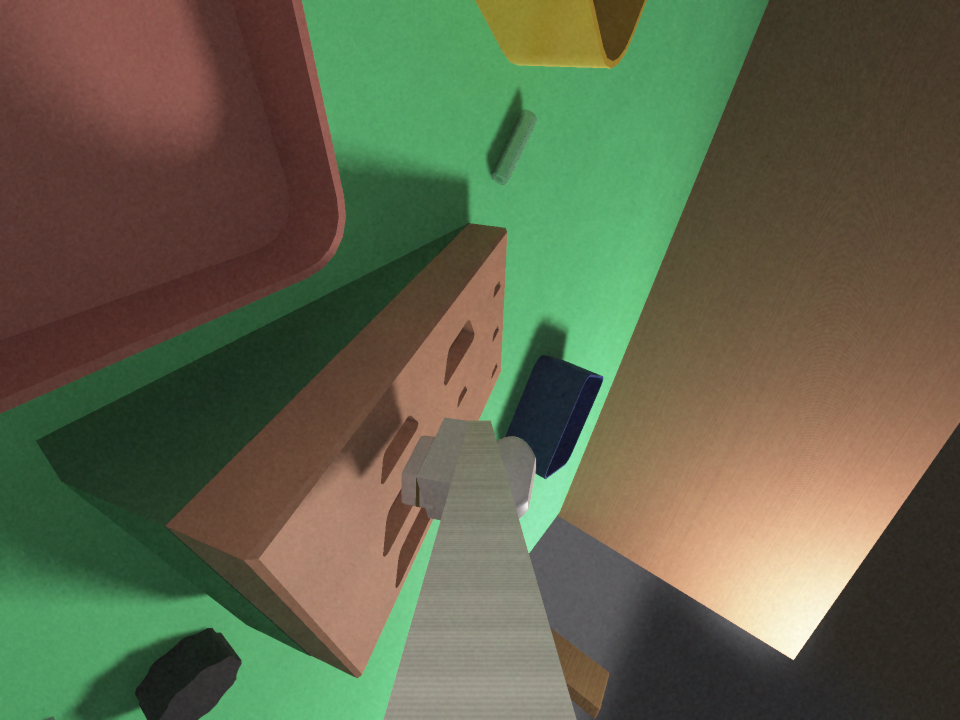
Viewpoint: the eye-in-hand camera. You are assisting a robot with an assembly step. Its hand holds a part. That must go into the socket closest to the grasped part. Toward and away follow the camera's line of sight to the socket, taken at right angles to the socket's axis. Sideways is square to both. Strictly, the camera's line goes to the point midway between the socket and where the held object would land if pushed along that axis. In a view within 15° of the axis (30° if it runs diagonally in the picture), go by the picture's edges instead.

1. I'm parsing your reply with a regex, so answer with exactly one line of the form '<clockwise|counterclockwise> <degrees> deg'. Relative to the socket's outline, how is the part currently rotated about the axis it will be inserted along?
clockwise 3 deg
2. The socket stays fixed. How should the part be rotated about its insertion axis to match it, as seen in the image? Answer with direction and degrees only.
counterclockwise 3 degrees
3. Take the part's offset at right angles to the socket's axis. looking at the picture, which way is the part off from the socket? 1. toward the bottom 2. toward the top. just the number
1
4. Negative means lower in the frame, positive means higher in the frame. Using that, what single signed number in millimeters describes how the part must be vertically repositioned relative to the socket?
+4.2 mm
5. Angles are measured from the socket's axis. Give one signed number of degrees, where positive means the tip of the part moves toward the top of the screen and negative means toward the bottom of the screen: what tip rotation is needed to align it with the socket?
7
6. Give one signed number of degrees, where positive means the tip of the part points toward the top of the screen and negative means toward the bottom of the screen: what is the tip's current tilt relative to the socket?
-7
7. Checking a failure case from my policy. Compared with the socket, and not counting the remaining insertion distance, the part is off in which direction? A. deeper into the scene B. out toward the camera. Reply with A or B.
B
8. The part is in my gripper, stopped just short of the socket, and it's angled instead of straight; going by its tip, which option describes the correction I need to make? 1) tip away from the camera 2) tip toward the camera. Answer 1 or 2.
2
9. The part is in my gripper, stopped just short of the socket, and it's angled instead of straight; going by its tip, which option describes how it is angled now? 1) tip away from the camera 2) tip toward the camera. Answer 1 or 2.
1
